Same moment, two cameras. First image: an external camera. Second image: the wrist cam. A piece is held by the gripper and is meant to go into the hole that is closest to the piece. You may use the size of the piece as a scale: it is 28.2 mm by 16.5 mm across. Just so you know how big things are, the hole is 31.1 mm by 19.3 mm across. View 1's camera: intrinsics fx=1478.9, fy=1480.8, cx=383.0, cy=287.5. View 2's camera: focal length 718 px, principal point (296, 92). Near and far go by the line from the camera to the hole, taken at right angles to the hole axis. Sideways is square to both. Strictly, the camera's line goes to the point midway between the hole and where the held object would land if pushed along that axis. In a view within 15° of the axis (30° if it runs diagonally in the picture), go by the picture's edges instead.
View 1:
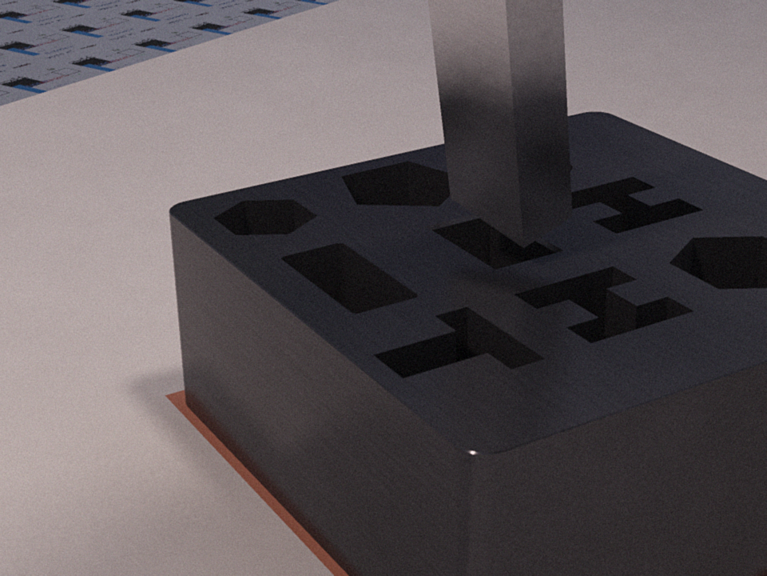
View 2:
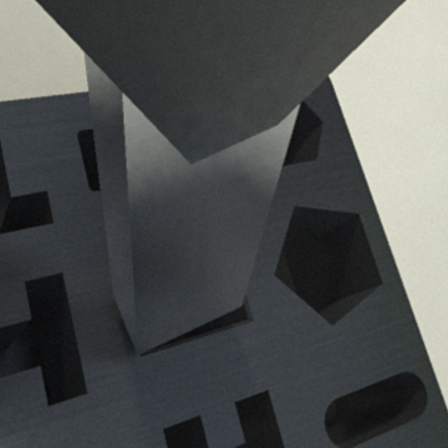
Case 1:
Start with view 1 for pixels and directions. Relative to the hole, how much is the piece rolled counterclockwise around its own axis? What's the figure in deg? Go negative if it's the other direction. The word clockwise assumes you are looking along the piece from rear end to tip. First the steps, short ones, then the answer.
Across its tip, its midline runs from (490, 223) to (531, 198)
Matched to the hole, that would run from (488, 222) to (533, 199)
So it's rolled about 6° counterclockwise
So: 6
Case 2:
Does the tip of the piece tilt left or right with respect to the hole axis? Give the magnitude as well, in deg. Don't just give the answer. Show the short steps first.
Tip at (510, 211)
50 mm back along its center line: (497, 46)
If it were straight, that would be at (514, 19)
The difference has a component of 16.5 px left
At about 4.22 px/mm, that's 16.5 / 4.22 = 3.9 mm
Its rear end leans asin(3.9 / 50) = 4° that way, so its tip points right
So: Right, 4°
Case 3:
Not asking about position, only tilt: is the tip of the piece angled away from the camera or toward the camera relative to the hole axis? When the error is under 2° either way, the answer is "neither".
Away
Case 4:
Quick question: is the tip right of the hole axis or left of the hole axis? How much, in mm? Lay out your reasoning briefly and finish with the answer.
Tip at (510, 211), hole at (493, 238)
Gap along the axis ≈ 9.7 mm
Pushed straight in, it lands at (510, 245)
Its miss has a component of 17.0 px right
Scale that way ≈ 3.85 px/mm
Offset = 17.0 / 3.85 = 4.4 mm
So: Right, 4.4 mm
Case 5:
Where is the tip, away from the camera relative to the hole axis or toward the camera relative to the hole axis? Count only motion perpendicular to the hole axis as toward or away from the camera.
Toward
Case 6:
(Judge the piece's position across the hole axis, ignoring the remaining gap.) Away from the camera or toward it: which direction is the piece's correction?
Away from the camera.
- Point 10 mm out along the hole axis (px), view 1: (493, 202)
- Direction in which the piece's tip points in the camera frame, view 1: [0.12, 0.73, 0.67]
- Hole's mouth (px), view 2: (189, 299)
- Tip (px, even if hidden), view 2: (178, 302)
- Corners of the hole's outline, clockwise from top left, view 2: (125, 278), (230, 251), (249, 318), (142, 352)
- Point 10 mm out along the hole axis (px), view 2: (200, 292)
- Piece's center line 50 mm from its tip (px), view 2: (185, 215)
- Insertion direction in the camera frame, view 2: [-0.42, 0.41, 0.81]
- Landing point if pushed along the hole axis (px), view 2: (167, 308)
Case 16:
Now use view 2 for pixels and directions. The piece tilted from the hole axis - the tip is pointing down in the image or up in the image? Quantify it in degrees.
Down, 16°
